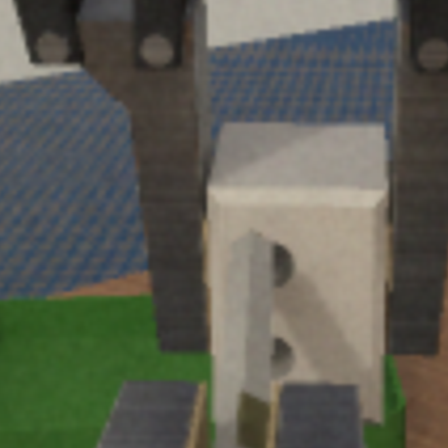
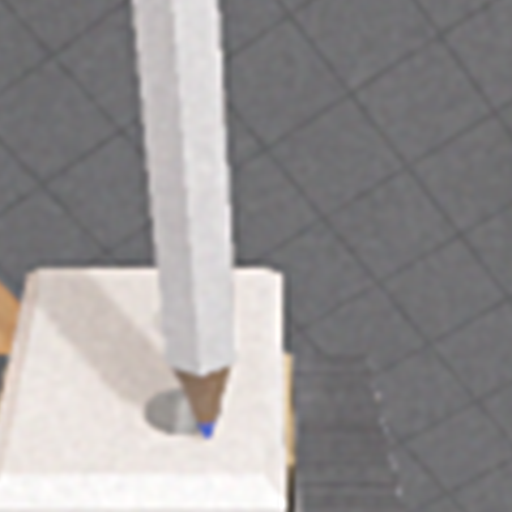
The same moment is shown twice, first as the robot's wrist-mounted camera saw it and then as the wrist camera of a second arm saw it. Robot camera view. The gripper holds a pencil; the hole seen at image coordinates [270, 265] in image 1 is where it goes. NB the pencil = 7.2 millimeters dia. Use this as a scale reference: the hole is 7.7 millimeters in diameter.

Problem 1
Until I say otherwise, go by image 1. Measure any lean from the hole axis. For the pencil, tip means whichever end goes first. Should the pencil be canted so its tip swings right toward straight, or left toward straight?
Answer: Right
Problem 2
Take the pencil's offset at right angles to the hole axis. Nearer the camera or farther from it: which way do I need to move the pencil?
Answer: Farther from it.
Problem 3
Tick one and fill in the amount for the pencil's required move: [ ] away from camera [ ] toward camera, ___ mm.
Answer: Away from camera, 5.6 mm
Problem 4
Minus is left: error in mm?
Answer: -3.5 mm
